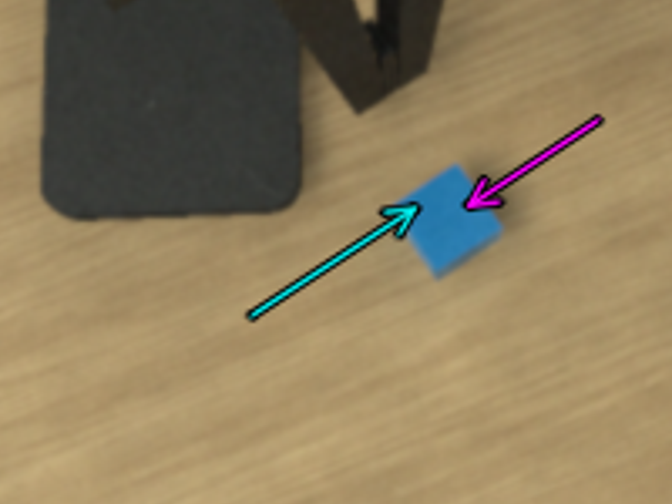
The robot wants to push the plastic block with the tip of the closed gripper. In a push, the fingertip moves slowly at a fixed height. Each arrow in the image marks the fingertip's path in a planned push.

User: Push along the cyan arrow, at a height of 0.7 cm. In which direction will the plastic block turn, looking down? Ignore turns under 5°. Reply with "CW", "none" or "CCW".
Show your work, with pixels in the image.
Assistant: The push goes from [251, 315] to [414, 208].
In the image, it goes mostly right.
The center of mass is at [446, 223].
The push's line passes above the center of mass.
Pushing right, above the center of mass, turns it clockwise.
Answer: CW
